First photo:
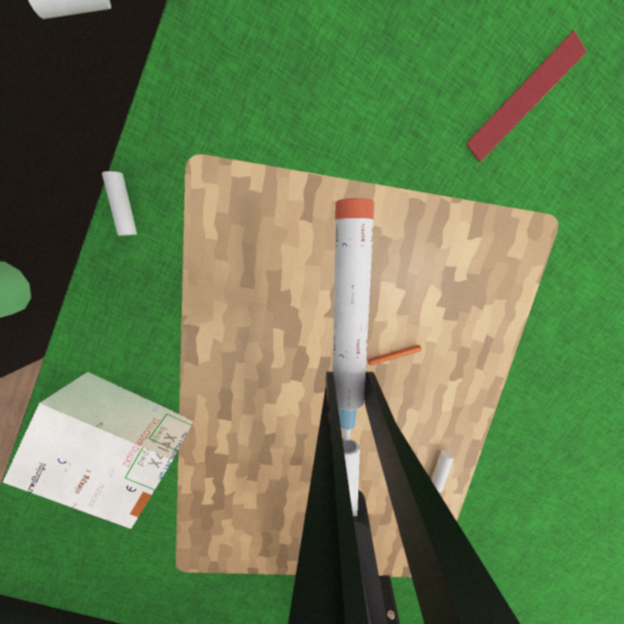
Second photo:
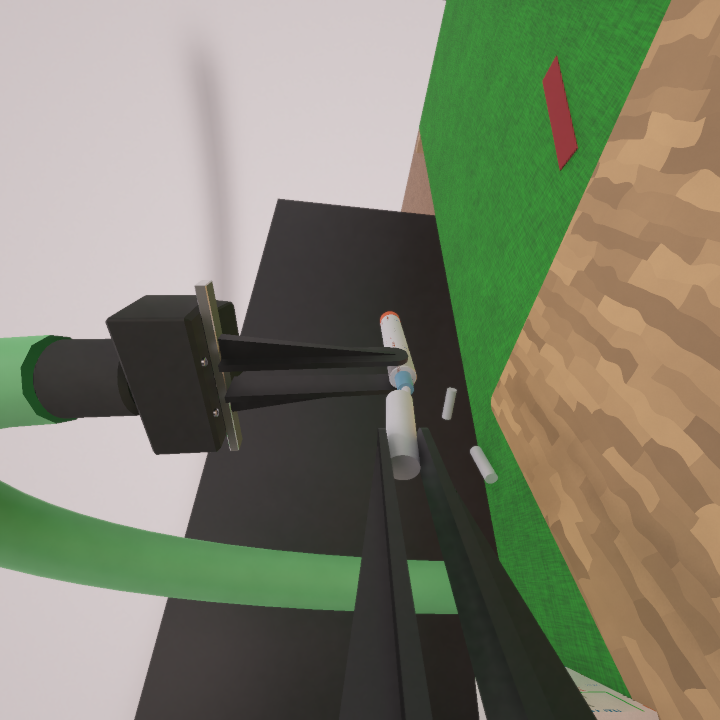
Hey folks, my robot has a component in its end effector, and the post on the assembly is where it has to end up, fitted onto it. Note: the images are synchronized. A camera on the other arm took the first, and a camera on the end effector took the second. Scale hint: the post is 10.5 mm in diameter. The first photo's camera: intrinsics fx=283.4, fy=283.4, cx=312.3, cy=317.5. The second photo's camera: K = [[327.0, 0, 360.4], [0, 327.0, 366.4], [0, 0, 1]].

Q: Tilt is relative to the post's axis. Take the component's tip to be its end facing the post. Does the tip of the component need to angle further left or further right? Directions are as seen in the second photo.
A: Further left
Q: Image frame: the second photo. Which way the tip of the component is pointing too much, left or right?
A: It points too much to the right.
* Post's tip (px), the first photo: x=346, y=438
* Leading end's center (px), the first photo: x=345, y=445
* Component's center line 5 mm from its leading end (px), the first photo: x=345, y=454
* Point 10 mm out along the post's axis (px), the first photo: x=345, y=454
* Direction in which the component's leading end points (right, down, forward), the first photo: [0.01, -0.99, -0.16]
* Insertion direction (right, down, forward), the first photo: [0.00, -0.97, -0.24]
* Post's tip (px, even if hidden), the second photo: x=407, y=398
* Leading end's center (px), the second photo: x=399, y=400
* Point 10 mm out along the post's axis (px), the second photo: x=410, y=409
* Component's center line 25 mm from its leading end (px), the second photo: x=400, y=429
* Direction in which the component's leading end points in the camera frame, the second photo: [0.07, -0.48, 0.87]
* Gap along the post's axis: 1 mm
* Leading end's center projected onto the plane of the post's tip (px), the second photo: x=399, y=399
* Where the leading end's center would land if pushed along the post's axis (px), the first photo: x=345, y=444
